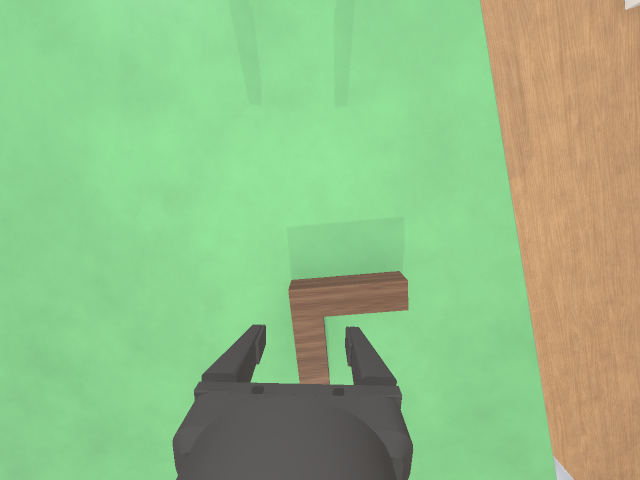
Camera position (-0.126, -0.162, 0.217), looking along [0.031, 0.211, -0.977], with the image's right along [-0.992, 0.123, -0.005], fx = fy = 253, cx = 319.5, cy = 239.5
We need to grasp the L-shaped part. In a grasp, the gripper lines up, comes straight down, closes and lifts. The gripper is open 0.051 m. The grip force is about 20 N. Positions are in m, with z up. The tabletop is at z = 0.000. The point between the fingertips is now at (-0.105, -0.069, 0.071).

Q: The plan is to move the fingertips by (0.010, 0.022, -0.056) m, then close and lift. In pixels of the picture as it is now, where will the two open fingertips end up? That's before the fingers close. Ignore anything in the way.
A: (273, 320) and (330, 322)

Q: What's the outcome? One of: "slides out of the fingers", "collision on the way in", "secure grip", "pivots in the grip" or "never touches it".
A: secure grip

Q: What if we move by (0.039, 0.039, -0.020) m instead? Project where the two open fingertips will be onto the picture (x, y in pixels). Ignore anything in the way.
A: (230, 370) and (297, 371)
